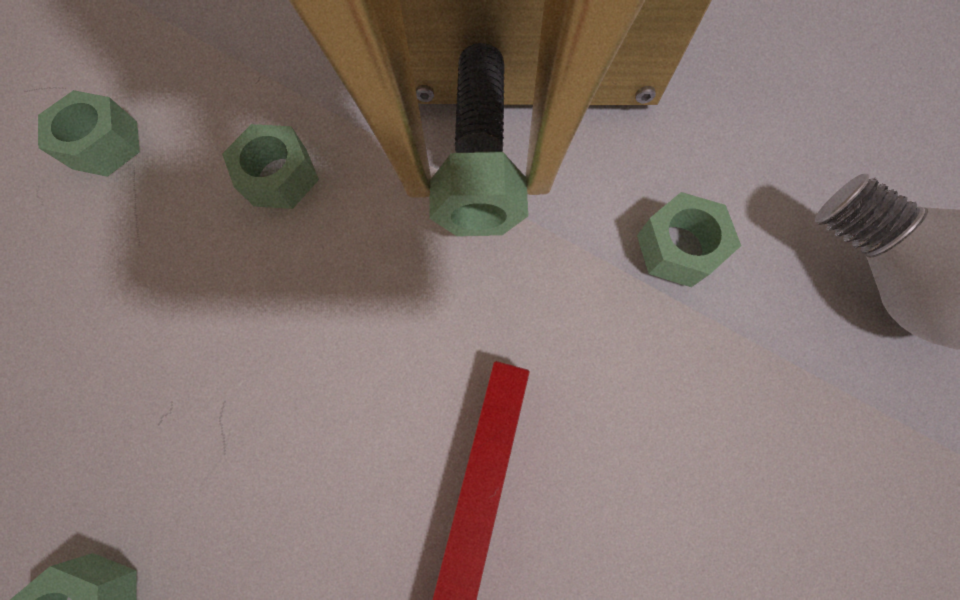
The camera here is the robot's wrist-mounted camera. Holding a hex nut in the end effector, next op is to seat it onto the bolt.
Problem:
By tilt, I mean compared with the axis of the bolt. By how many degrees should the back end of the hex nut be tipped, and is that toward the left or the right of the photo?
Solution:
2.1°, toward the left.

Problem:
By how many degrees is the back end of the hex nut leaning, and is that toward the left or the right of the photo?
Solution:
2.1°, toward the right.

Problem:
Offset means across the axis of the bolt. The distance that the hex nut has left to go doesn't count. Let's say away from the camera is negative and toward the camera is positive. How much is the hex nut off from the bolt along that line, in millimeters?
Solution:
+1.8 mm
